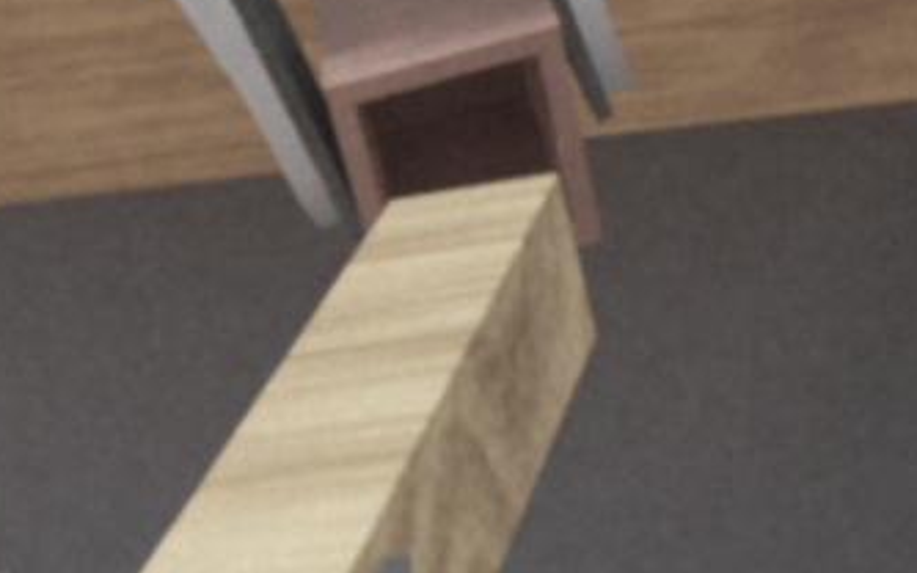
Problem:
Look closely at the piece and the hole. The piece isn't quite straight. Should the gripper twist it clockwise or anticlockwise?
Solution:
clockwise
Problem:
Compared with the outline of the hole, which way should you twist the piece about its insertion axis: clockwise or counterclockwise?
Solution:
Twist it clockwise.
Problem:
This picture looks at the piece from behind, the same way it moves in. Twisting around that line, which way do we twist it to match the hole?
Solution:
Clockwise.
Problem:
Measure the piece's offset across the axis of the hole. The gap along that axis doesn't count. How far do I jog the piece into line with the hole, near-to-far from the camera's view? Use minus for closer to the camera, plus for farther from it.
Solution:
-2.8 mm
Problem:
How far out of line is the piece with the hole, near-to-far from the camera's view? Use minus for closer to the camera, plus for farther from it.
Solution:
+2.8 mm
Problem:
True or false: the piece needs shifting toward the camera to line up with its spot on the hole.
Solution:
True
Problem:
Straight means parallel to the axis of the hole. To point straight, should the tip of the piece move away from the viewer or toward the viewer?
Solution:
toward
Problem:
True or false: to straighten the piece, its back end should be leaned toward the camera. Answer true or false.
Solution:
false
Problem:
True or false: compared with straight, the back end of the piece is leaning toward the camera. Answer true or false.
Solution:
true
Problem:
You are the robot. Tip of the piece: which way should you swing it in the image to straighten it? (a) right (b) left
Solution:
b
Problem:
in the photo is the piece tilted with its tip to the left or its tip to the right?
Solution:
right
